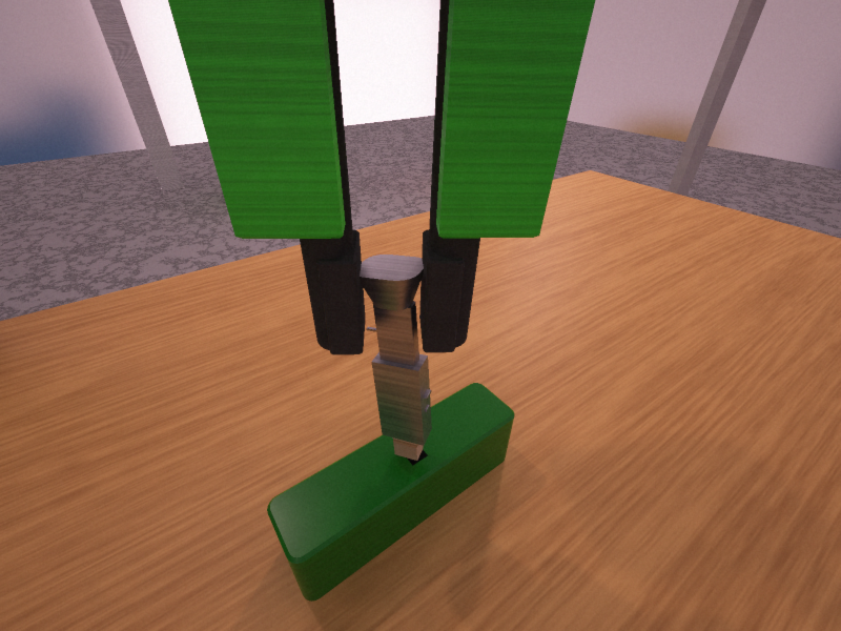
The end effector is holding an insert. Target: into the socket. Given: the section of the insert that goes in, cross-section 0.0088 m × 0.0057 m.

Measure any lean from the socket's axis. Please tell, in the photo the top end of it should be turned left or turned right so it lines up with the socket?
right
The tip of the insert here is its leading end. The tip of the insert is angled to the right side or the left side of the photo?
It is angled to the right side.
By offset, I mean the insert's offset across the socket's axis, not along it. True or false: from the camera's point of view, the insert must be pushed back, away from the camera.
True
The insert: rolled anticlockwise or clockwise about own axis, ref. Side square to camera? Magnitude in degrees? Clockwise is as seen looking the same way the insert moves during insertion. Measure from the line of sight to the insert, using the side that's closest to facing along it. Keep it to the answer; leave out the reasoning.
Clockwise, 27°
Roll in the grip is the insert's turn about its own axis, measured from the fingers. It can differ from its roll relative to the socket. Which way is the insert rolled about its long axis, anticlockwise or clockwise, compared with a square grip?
Clockwise
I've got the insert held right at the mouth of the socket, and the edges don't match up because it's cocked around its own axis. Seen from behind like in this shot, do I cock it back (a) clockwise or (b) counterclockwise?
a
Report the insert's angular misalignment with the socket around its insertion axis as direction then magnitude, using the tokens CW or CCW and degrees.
CCW 33
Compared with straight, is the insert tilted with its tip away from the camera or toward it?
It's tilted with its tip toward the camera.
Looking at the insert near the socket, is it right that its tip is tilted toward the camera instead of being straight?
Yes
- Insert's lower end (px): (409, 451)
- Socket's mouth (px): (412, 450)
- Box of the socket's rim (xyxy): [397, 437, 428, 465]
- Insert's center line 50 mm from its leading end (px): (397, 337)
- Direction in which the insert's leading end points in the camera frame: [0.06, 0.86, 0.51]
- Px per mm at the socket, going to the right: 2.7
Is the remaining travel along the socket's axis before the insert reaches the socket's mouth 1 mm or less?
Yes
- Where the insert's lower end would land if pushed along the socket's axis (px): (409, 453)
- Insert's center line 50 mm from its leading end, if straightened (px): (407, 347)
